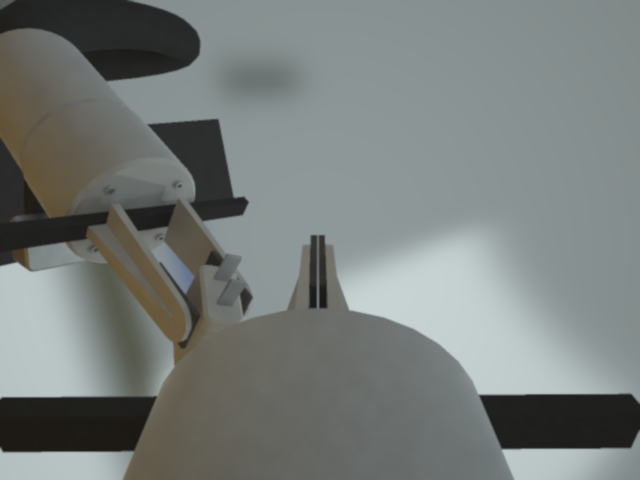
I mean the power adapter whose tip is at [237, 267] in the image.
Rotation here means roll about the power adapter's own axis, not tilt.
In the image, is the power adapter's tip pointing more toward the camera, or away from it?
toward
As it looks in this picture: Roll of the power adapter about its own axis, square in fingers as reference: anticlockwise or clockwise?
clockwise
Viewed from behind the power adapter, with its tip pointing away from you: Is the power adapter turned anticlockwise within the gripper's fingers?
yes
